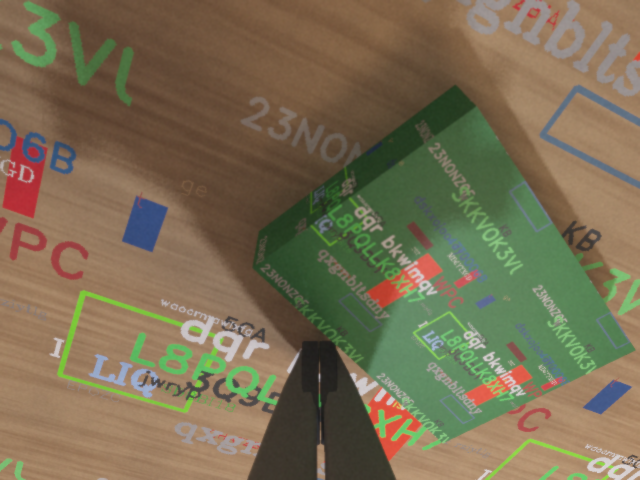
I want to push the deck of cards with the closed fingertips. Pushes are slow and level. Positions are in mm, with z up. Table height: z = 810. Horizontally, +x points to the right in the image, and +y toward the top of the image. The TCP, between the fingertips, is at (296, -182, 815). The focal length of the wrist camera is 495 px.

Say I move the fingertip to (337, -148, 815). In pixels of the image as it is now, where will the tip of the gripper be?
(456, 277)

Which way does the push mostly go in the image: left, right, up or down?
right

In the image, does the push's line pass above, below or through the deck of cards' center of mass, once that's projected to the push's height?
Through it

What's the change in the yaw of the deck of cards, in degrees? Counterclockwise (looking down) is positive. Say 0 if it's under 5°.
0
